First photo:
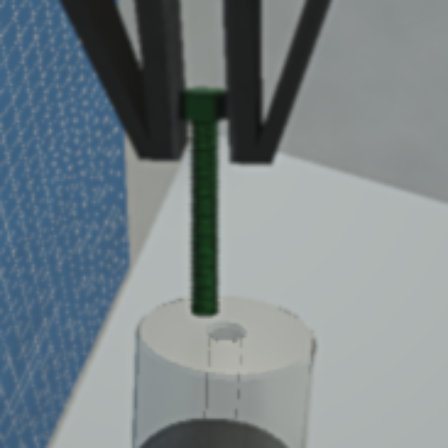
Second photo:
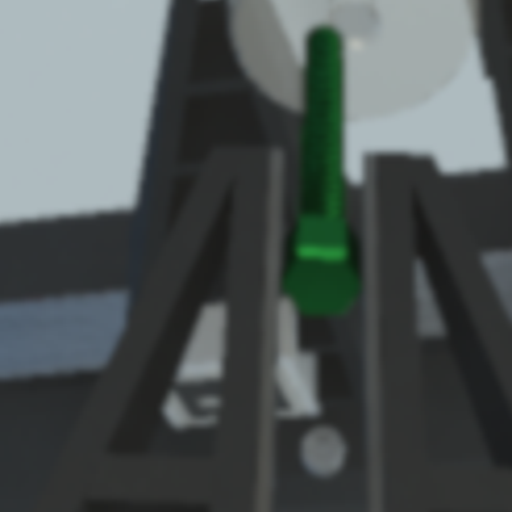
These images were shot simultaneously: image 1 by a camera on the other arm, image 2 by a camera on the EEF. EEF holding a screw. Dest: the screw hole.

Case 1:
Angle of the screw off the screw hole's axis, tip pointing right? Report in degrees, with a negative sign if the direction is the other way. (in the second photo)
+3

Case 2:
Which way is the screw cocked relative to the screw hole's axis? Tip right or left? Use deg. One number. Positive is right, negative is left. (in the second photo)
+3

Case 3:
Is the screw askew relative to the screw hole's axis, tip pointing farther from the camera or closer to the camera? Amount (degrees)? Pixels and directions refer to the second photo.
3° farther
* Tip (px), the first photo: (204, 312)
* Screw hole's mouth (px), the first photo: (226, 331)
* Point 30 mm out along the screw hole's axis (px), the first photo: (245, 31)
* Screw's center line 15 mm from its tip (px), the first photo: (204, 166)
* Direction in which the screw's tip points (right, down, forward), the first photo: [0.00, 0.98, 0.18]
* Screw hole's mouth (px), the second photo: (354, 25)
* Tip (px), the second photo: (324, 40)
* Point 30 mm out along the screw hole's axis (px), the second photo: (397, 391)
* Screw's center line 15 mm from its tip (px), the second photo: (322, 191)
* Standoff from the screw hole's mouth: 2 mm
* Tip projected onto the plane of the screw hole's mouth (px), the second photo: (322, 24)
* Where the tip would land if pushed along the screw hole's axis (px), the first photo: (203, 327)
